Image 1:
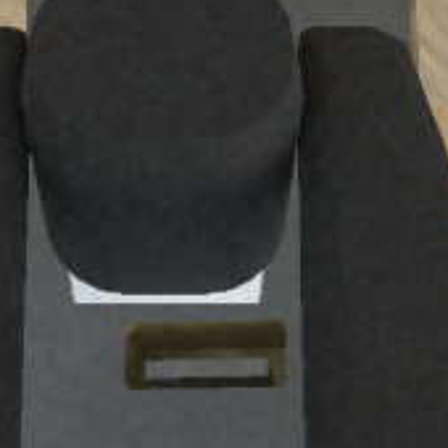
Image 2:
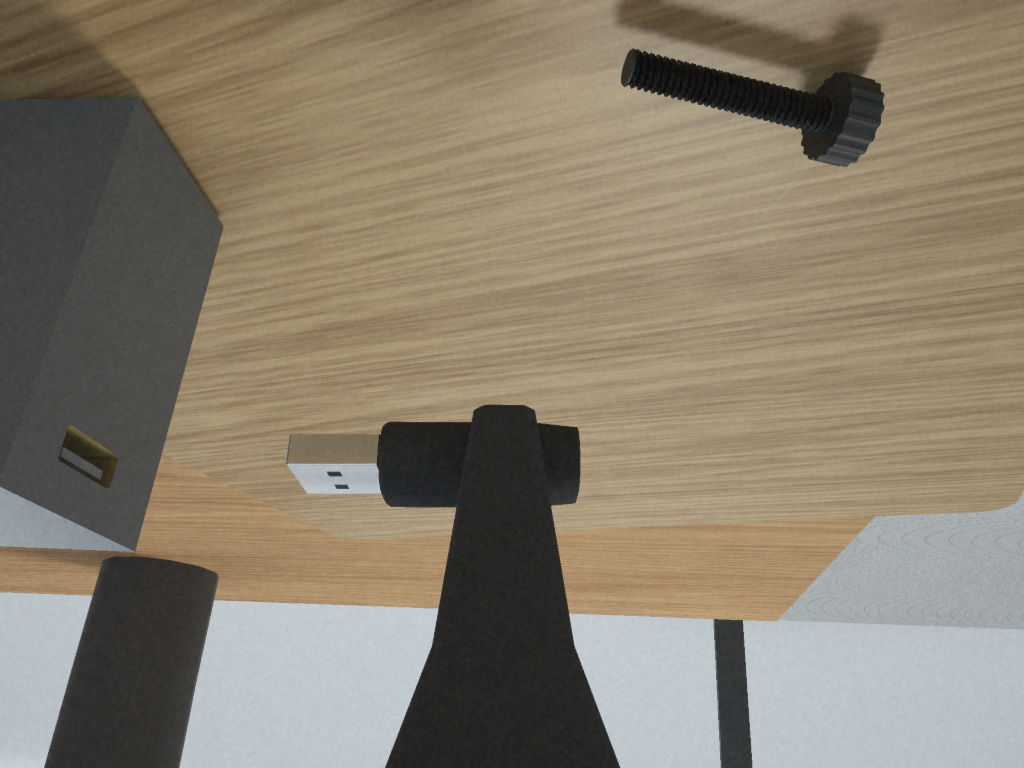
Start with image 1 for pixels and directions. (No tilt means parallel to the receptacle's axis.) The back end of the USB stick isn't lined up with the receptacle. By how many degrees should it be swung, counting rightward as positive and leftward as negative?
-5°
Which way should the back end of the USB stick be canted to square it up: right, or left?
It should be canted left.
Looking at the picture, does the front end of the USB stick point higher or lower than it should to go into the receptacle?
lower
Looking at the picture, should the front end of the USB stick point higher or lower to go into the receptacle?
higher
